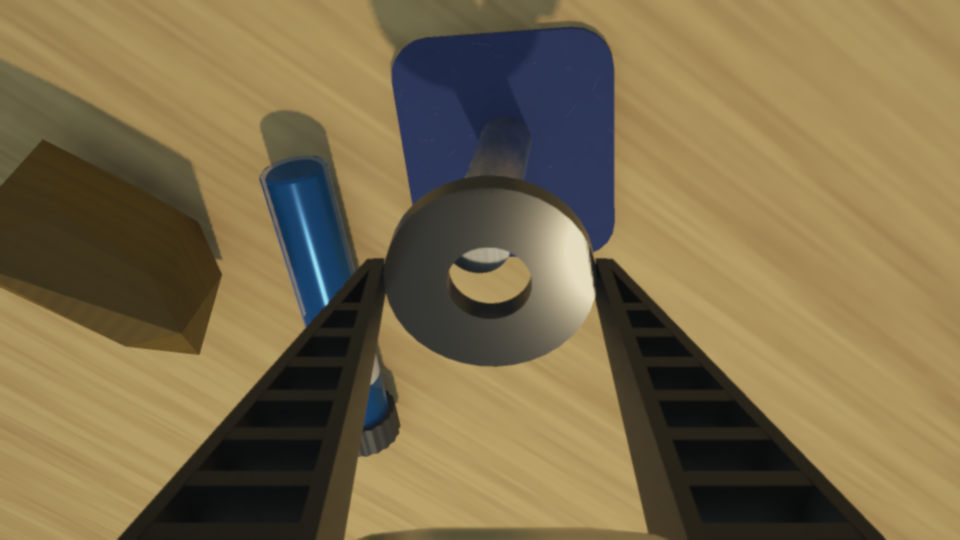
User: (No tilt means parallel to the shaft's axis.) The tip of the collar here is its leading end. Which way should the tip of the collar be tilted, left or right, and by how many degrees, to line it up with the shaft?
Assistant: Right, 5 degrees
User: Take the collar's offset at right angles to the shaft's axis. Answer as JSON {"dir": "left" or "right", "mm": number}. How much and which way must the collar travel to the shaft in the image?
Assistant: {"dir": "left", "mm": 4.1}
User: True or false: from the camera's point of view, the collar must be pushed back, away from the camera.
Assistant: False
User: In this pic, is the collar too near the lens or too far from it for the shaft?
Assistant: Too far
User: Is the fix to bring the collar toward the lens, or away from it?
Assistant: Toward the lens, 1.6 mm.
